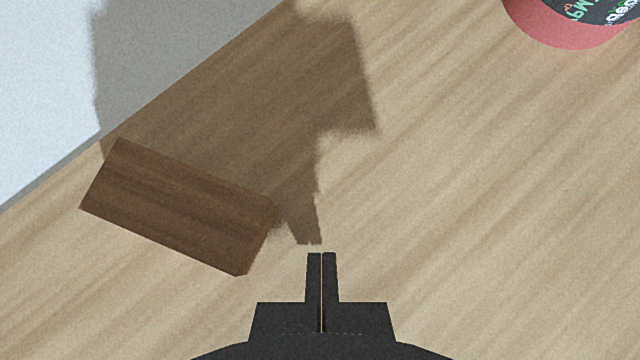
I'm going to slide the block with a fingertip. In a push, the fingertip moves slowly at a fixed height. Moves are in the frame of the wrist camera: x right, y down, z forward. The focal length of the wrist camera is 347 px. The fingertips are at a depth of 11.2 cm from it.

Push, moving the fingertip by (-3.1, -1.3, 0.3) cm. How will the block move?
It slides along with almost no turn.
